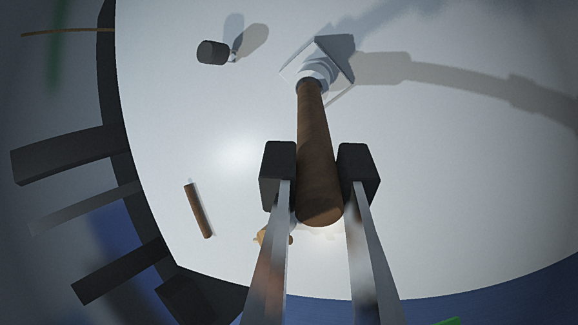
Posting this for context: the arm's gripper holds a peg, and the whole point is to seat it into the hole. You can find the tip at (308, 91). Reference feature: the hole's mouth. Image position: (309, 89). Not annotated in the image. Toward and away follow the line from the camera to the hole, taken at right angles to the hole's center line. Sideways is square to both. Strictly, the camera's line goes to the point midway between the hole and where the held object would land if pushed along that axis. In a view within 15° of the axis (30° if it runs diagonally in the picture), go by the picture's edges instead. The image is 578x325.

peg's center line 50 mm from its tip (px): (313, 135)
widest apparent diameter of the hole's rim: 27 px
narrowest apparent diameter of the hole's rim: 25 px
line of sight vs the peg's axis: 21°
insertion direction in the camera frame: [0.21, -0.58, 0.79]
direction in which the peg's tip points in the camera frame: [0.04, -0.65, 0.76]
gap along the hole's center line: 1.2 mm
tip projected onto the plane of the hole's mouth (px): (309, 90)

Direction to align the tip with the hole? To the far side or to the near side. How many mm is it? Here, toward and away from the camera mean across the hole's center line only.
near side, 0.9 mm

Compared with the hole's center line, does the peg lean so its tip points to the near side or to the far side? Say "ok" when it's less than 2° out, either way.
ok

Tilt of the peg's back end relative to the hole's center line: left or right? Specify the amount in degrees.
right, 11°

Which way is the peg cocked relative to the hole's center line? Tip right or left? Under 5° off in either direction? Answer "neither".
left
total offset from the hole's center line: 0.9 mm
